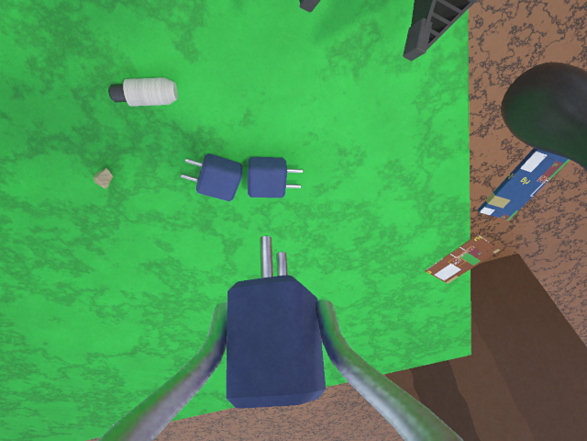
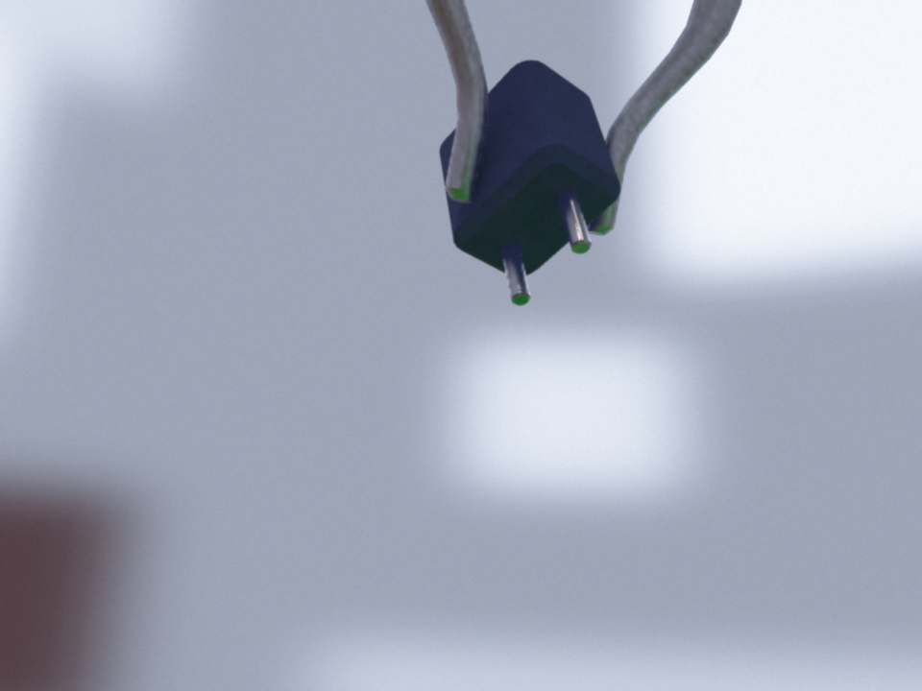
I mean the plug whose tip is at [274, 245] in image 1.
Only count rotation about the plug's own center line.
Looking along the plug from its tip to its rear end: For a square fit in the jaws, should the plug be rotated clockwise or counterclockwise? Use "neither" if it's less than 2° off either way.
counterclockwise
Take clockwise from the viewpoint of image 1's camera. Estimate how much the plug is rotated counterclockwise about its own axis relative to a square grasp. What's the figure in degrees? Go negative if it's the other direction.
18
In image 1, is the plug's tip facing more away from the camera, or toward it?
away
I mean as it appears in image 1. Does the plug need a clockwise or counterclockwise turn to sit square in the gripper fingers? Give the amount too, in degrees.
clockwise, 18°
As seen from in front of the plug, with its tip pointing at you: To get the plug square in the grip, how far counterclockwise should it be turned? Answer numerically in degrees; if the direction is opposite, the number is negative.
18
